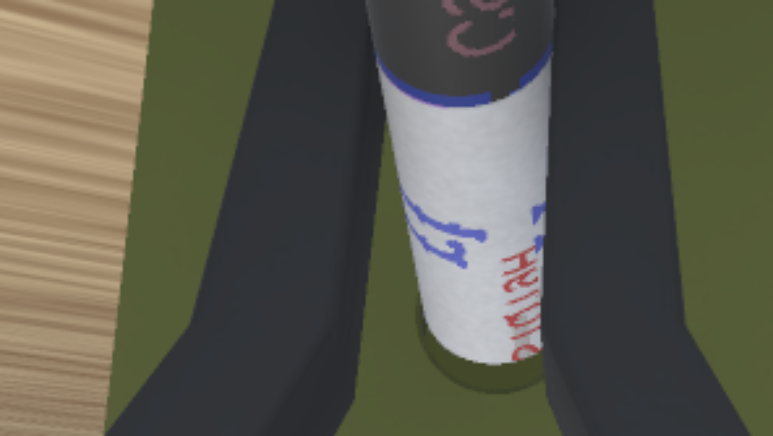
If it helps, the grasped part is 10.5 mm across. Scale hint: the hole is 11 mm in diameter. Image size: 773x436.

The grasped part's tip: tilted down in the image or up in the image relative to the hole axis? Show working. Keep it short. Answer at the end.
Tip at [498, 299]
30 mm back along its center line: [465, 35]
If it were straight, that would be at [507, 193]
The difference has a component of 166.4 px up in the image
At about 17.0 px/mm, that's 166.4 / 17.0 = 9.8 mm
Its back end leans asin(9.8 / 30) = 19° that way, so its tip points down in the image
Answer: down

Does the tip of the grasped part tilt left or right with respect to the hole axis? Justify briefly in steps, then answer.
Tip at [498, 299]
30 mm back along its center line: [465, 35]
If it were straight, that would be at [507, 193]
The difference has a component of 47.0 px left
At about 17.77 px/mm, that's 47.0 / 17.77 = 2.6 mm
Its back end leans asin(2.6 / 30) = 5° that way, so its tip points right
Answer: right

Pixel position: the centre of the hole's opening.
[497, 311]

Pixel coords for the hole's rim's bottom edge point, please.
[495, 388]

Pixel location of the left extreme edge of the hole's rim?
[420, 310]

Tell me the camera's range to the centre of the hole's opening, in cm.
14.0 cm

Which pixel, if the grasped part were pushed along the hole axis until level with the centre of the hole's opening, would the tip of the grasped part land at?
[497, 310]

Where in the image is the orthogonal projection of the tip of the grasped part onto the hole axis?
[498, 300]

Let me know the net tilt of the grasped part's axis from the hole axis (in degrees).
20°
